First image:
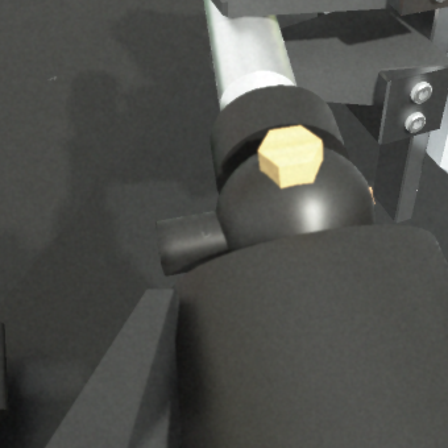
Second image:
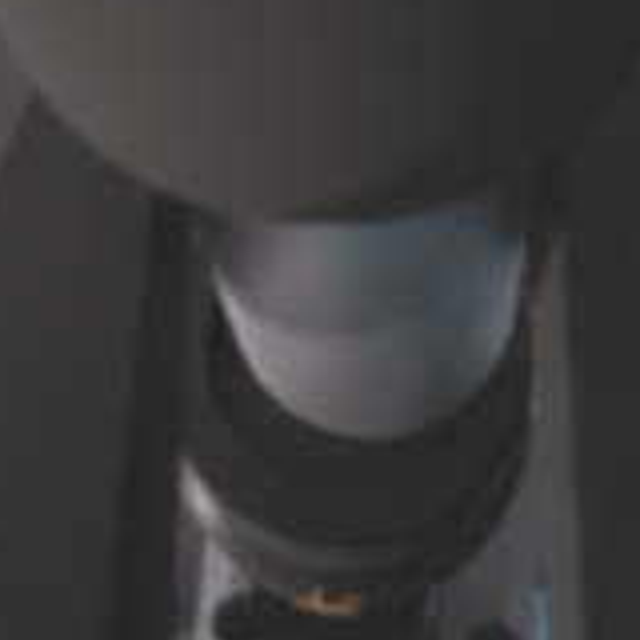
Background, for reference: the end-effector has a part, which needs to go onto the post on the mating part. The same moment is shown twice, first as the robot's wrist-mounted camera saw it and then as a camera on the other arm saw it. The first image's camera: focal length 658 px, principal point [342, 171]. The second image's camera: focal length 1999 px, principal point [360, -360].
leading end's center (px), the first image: [273, 135]
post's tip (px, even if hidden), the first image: [262, 112]
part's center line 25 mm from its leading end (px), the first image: [304, 253]
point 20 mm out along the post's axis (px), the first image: [280, 194]
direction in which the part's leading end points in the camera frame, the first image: [-0.24, -0.66, 0.71]
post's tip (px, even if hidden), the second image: [373, 296]
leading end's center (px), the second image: [345, 344]
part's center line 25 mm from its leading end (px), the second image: [351, 426]
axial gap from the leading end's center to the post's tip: 8 mm
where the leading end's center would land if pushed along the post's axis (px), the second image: [340, 311]
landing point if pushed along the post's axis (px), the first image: [266, 104]
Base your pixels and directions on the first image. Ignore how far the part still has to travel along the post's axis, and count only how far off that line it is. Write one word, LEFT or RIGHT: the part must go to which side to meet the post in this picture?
LEFT
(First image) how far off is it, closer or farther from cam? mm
closer, 2 mm
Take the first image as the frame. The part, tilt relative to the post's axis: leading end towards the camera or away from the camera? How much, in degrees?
1° away
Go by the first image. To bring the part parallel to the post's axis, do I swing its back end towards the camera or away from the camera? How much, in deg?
1° away
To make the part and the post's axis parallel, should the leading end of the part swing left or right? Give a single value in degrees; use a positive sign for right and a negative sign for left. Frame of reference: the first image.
1
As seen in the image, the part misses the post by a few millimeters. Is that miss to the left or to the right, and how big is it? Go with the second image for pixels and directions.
To the left, 2 mm
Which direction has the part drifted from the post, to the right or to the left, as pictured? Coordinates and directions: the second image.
It has drifted to the left.
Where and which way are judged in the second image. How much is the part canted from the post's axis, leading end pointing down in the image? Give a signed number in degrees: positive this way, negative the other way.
-1
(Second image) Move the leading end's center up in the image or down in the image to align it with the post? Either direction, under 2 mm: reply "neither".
neither
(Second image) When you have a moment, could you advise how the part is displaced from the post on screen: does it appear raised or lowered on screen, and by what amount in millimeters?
Lowered, 1 mm
